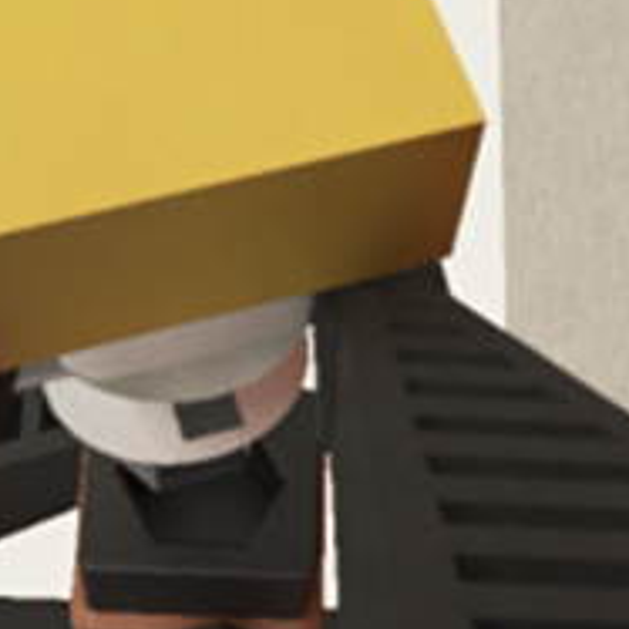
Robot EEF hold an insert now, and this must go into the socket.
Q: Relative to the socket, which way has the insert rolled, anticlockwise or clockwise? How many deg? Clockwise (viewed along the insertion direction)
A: anticlockwise, 20 deg
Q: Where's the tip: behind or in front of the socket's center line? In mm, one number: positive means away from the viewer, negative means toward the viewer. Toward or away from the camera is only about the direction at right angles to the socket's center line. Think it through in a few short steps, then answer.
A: Tip at [178, 417], socket at [203, 474]
Gap along the axis ≈ 16.6 mm
Pushed straight in, it lands at [178, 491]
Its miss has a component of 17.0 px toward the viewer
Scale that way ≈ 8.9 px/mm
Offset = 17.0 / 8.9 = 1.9 mm
Answer: -1.9
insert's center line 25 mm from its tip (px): [176, 277]
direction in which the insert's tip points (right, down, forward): [-0.11, 0.44, 0.89]
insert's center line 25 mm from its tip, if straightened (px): [176, 277]
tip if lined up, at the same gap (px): [205, 399]
